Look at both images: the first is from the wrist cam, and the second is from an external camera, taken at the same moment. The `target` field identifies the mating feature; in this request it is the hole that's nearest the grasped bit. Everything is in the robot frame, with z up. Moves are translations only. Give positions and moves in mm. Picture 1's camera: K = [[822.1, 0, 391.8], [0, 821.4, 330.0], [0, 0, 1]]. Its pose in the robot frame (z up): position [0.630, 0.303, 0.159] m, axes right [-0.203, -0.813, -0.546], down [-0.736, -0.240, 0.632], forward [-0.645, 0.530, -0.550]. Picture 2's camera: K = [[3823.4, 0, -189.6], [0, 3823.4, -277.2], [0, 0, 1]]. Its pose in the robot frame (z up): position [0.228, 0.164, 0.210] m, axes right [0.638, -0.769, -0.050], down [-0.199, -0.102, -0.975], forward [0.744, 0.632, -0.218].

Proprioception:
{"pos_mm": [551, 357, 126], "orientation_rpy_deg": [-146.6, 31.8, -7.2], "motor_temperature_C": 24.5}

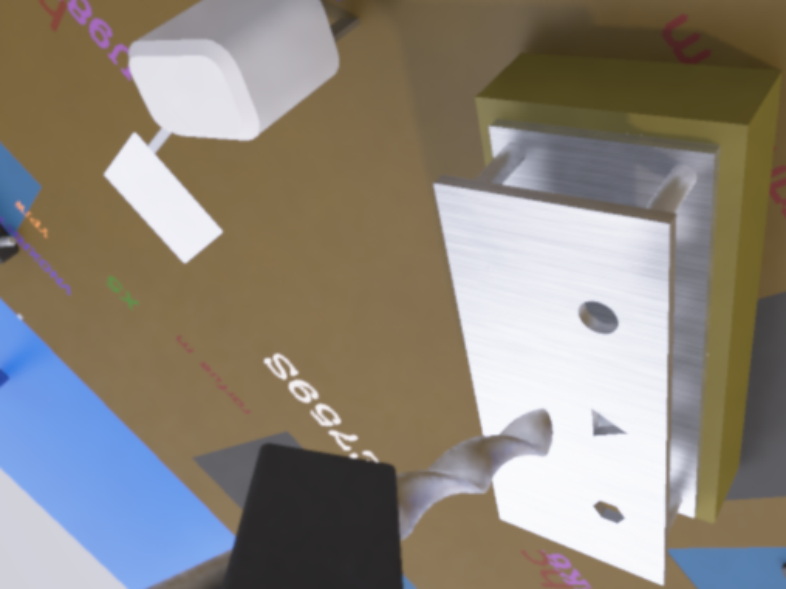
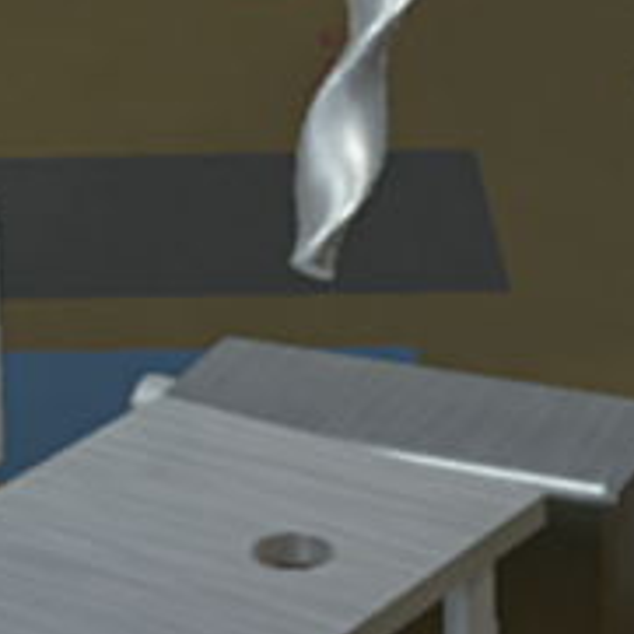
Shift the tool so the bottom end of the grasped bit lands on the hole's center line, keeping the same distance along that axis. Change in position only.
[0, 3, 0]

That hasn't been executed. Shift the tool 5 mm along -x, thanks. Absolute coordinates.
[546, 357, 126]
